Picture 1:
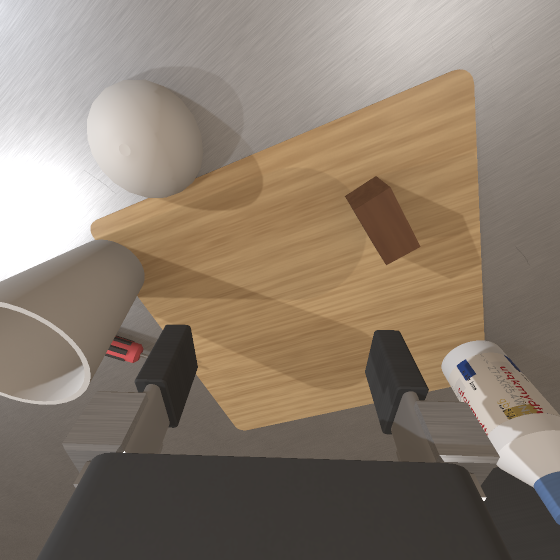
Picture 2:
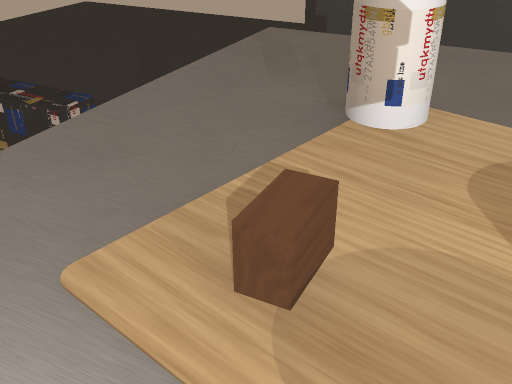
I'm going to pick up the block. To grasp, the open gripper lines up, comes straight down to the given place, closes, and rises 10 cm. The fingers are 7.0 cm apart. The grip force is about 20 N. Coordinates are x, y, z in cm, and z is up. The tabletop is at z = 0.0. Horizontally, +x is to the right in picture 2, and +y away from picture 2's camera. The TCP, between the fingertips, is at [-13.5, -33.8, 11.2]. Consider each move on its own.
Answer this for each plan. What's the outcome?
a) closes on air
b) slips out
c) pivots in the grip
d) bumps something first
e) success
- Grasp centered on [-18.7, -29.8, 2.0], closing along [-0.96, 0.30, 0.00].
e
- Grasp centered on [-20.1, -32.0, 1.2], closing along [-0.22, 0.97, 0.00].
b
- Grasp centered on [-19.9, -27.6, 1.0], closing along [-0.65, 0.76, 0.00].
d
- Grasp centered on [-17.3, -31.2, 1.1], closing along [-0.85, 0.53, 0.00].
e
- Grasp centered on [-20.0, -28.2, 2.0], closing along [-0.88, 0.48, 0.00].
e
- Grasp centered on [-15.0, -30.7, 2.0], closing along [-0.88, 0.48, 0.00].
d
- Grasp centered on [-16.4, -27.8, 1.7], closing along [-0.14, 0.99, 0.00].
b
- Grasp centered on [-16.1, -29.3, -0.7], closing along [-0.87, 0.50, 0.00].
d
